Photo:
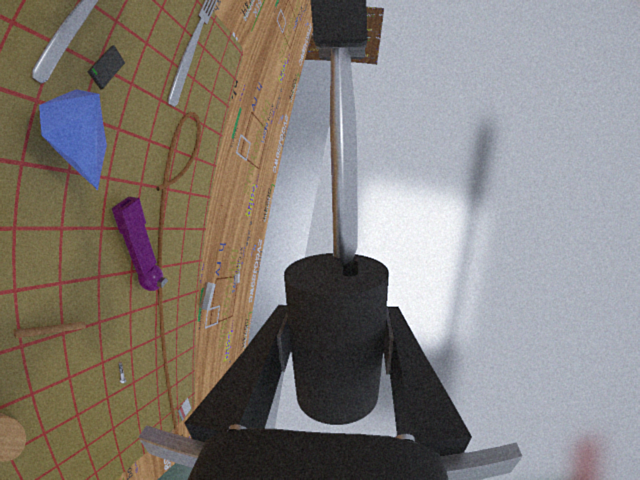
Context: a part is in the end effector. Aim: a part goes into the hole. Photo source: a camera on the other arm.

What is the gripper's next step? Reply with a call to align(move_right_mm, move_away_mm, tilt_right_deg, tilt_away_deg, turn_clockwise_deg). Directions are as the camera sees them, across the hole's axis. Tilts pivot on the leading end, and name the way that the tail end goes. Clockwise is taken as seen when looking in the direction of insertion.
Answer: align(1.7, -3.3, 0, 0, -26)
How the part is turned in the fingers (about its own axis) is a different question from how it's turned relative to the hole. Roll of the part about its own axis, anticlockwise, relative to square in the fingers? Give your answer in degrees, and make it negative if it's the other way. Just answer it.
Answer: -26
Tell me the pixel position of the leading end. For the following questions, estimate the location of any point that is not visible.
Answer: (346, 260)
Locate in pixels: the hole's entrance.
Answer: (350, 267)
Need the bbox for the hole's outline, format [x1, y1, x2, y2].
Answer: [341, 260, 358, 276]
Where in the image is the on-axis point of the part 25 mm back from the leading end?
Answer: (345, 198)
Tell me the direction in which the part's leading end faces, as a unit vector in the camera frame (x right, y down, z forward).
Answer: [0.03, 0.95, 0.30]
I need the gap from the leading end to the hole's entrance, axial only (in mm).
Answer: 2
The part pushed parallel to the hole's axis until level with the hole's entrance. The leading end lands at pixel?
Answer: (346, 264)
